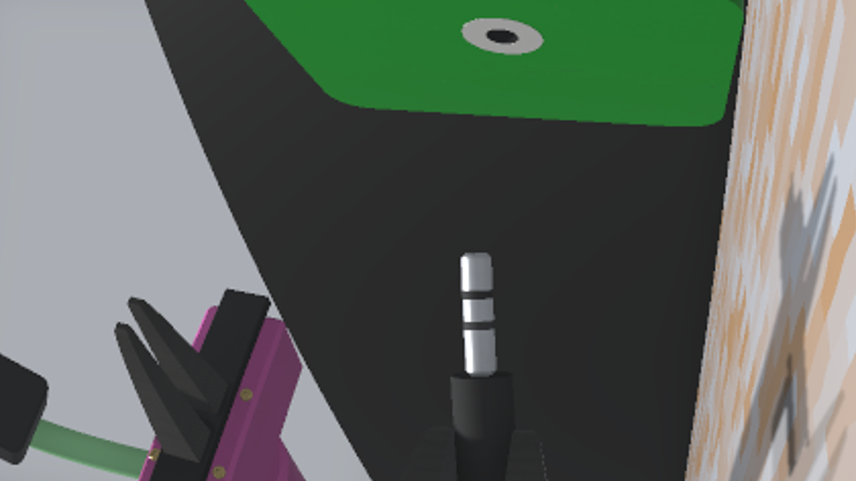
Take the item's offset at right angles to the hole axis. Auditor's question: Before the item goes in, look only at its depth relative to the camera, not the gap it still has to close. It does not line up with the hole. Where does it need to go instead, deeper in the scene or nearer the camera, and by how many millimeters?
Nearer the camera, 1.1 mm

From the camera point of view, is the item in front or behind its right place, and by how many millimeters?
Behind, 1.1 mm

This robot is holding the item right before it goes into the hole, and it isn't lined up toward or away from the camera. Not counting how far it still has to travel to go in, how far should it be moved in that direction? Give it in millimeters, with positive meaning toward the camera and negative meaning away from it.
+1.1 mm

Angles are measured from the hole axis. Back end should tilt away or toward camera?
toward

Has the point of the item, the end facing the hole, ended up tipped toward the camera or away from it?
Toward the camera

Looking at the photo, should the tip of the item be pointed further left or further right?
It should be pointed further right.

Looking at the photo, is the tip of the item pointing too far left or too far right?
It's pointing too far left.

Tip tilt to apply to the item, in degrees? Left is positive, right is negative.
-9°
